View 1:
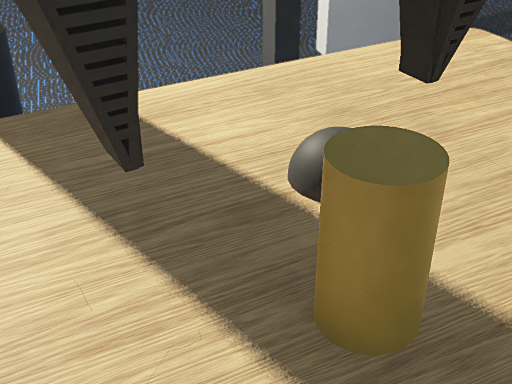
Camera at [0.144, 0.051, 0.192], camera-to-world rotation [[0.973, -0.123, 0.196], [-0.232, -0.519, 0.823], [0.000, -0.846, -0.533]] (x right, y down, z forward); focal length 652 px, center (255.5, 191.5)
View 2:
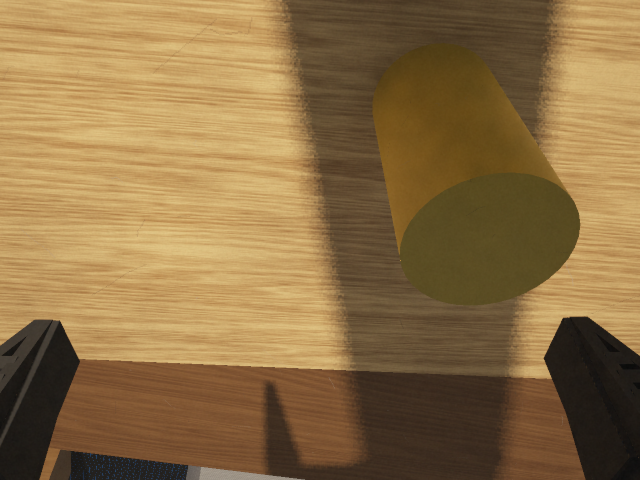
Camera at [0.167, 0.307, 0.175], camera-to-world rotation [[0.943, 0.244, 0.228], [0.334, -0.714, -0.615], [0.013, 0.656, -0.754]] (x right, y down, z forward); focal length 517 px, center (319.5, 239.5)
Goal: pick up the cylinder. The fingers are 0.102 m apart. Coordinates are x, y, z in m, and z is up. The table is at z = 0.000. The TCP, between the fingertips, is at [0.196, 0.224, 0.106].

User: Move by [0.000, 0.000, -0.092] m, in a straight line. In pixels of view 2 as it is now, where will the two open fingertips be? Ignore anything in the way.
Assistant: [164, 126] and [459, 126]

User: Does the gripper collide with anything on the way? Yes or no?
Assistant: Yes

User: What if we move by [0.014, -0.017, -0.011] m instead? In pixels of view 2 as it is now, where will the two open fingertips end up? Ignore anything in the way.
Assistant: [140, 357] and [541, 355]

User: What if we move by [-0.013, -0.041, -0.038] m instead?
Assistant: [66, 312] and [393, 310]
